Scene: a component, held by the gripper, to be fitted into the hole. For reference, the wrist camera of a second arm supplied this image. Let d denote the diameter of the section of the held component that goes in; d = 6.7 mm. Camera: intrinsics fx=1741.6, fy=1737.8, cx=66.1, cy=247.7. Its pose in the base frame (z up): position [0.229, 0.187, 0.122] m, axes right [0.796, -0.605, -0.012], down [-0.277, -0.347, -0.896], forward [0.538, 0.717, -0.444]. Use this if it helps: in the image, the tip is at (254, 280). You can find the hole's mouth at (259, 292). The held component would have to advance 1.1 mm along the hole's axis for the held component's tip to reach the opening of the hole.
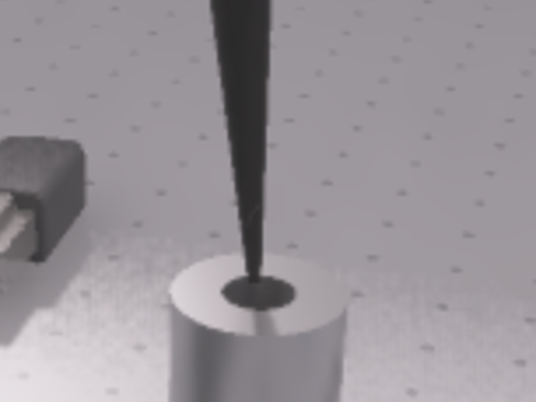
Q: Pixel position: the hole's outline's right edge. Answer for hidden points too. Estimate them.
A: (296, 294)
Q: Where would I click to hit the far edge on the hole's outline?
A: (259, 275)
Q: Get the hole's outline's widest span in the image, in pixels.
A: 75 px
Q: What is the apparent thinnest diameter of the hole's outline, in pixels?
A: 35 px
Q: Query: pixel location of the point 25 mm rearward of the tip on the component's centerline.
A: (242, 32)
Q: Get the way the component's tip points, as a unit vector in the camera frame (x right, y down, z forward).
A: [0.09, 0.90, 0.43]
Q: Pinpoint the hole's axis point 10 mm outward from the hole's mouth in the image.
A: (262, 197)
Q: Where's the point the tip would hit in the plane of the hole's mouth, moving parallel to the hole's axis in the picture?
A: (253, 290)
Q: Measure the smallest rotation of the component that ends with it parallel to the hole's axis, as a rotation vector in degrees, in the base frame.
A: [3, 3, 0]
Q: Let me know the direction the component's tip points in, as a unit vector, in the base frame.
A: [0.06, -0.06, -1.00]
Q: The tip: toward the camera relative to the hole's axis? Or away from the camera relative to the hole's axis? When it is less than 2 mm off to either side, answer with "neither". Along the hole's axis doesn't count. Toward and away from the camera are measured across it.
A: neither
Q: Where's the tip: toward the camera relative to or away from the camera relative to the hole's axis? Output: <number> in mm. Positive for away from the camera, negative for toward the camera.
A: +0.3
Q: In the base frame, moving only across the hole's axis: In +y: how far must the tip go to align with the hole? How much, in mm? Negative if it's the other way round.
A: -0.6
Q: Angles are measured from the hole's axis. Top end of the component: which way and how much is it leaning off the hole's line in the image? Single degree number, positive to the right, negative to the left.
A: -5°
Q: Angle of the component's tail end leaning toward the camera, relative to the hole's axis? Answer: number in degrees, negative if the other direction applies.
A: 0
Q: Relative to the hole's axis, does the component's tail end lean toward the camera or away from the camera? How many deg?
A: 0°
